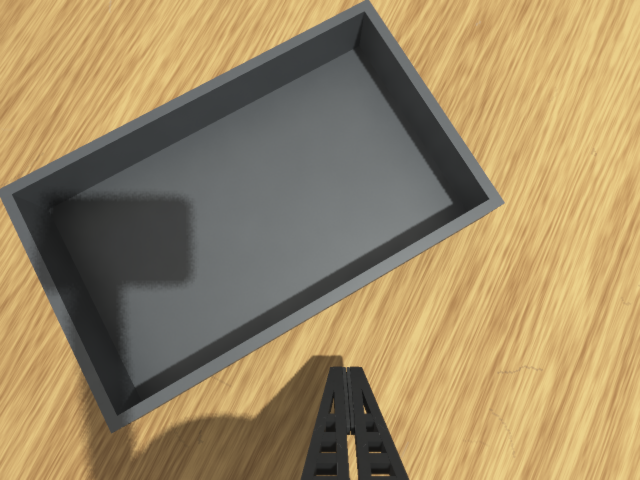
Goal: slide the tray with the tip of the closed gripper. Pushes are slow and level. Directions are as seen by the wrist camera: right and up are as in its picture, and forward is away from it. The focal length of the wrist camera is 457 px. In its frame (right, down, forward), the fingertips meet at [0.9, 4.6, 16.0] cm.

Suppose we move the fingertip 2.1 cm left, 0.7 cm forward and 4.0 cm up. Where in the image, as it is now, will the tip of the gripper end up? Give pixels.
[287, 256]

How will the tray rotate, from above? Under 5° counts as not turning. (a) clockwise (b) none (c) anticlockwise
b

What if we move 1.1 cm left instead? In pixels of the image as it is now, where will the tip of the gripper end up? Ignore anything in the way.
[313, 371]

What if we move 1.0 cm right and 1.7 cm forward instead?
[368, 358]

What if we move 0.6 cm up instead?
[345, 352]

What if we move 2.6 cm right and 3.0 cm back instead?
[444, 401]

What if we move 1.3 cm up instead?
[345, 332]
